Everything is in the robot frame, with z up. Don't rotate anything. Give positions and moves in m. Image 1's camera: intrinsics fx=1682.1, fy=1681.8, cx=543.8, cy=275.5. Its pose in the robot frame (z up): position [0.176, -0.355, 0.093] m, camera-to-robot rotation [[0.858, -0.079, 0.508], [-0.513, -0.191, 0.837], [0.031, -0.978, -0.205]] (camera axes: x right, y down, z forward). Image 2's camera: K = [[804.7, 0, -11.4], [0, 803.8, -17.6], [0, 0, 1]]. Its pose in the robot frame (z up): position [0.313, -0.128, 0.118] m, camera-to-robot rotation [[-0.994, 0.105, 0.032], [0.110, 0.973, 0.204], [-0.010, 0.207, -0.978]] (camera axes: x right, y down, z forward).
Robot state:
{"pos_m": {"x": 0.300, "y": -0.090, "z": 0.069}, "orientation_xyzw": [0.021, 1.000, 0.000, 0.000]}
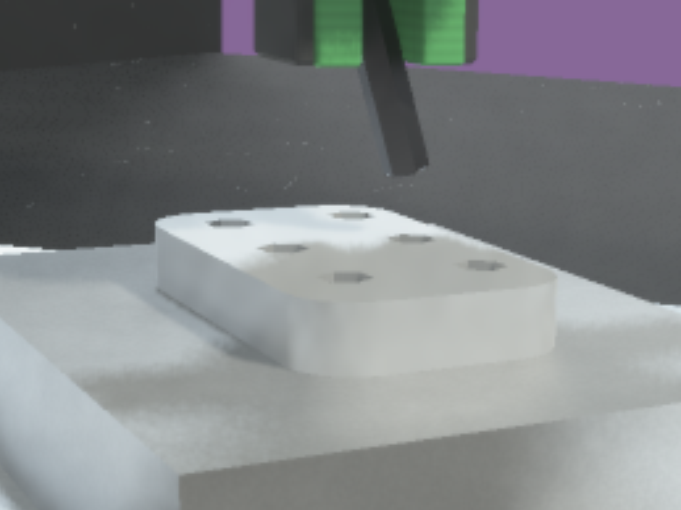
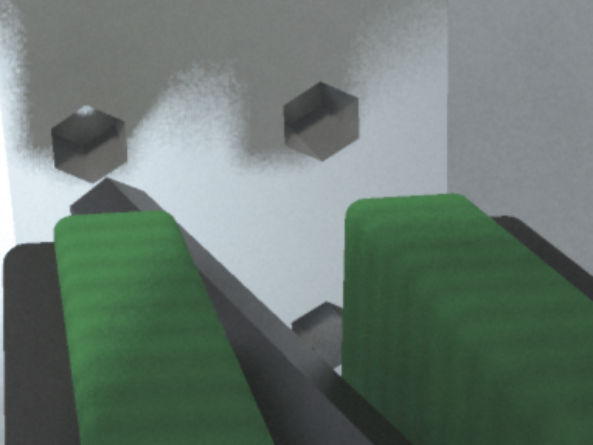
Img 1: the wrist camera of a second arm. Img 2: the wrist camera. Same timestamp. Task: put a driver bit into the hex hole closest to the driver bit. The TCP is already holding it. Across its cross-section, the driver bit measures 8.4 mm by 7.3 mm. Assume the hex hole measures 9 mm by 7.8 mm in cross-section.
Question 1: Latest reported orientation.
[0.021, 1.000, 0.000, 0.000]
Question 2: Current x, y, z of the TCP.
{"x": 0.300, "y": -0.090, "z": 0.069}
